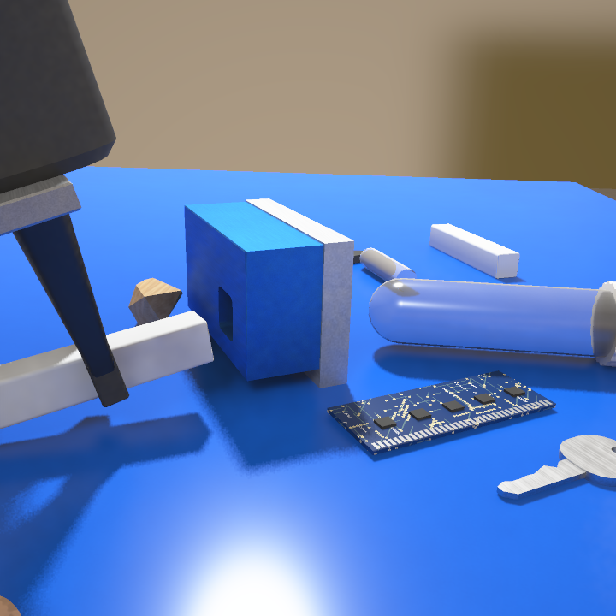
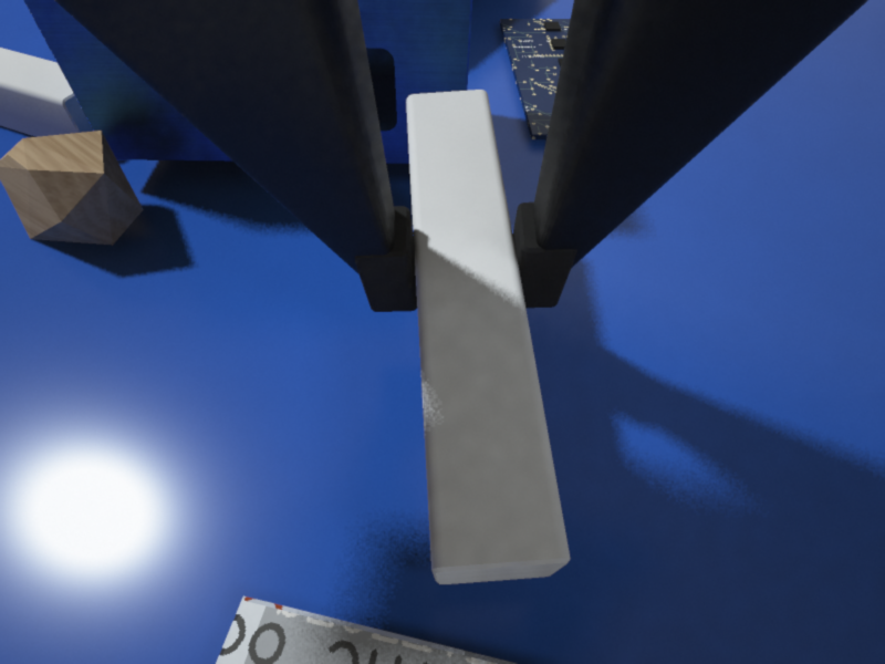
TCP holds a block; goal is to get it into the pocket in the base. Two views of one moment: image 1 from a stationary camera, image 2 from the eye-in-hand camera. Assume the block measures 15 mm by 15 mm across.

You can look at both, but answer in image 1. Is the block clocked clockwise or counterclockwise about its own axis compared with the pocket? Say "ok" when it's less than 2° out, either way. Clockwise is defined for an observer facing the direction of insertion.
Counterclockwise
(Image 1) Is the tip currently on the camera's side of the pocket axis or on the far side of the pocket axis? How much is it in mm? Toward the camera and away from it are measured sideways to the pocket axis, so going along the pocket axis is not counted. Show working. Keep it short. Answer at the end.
Image 1: tip at [203, 335], pocket at [225, 313]
Image 2: tip at [447, 125], pocket at [354, 91]
Let g be the gap along the axis, d the offset away from image 1's camera, and s the offset downward in image 1
s ≈ 6.7 mm
In image 1 it looks 8.3 mm out along the axis: 0.96 g + 0.27 d = 8.3
In image 2 it looks 18.5 mm across the axis (right is positive): -0.78 d + 0.63 s = 18.5
Solving: g = 13.8 mm, d = -18.3 mm
Final answer: Camera's side, 18.3 mm
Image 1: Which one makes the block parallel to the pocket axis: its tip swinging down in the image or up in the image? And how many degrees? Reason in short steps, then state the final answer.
Tip at [203, 335]
50 mm back along its center line: [52, 380]
If it were straight, that would be at [47, 356]
The difference has a component of 24.8 px down in the image
At about 3.2 px/mm, that's 24.8 / 3.2 = 7.8 mm
Its rear end leans asin(7.8 / 50) = 9° that way, so its tip points up in the image
Final answer: Down, 9°
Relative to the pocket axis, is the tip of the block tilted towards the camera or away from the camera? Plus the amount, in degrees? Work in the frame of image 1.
Away, 1°
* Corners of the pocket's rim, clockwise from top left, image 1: [218, 284], [232, 298], [232, 343], [219, 327]
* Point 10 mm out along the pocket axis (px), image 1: [199, 316]
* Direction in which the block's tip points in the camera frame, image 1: [0.88, -0.27, 0.40]
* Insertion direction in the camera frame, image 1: [0.91, -0.12, 0.39]
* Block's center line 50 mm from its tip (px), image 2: [472, 352]
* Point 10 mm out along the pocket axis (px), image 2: [349, 116]
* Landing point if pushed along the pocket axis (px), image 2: [446, 90]
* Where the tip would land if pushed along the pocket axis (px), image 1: [242, 330]
